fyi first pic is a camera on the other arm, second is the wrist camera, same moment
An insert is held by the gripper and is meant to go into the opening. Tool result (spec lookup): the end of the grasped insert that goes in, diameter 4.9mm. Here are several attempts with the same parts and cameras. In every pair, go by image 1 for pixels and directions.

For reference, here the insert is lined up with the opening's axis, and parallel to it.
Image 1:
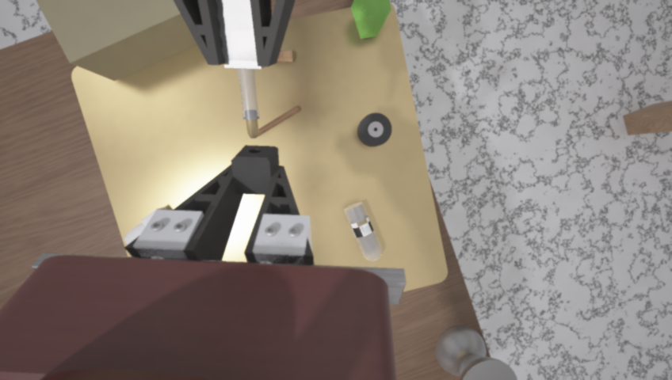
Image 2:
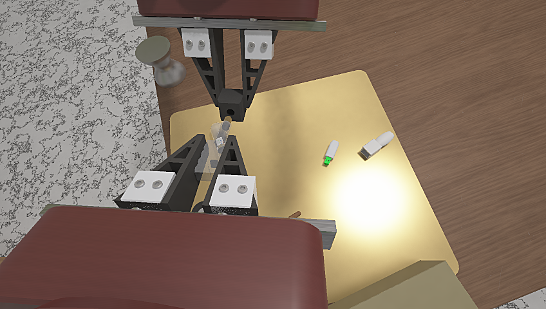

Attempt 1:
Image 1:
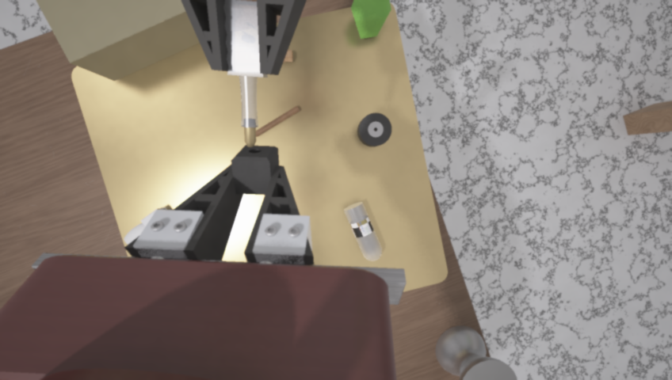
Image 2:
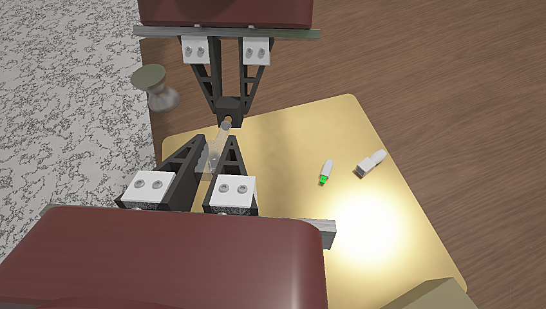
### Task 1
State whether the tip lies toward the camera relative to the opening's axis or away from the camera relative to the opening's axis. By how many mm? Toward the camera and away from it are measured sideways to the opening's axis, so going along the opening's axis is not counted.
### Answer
toward, 2 mm
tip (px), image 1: (250,146)
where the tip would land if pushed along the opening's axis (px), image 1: (251,152)
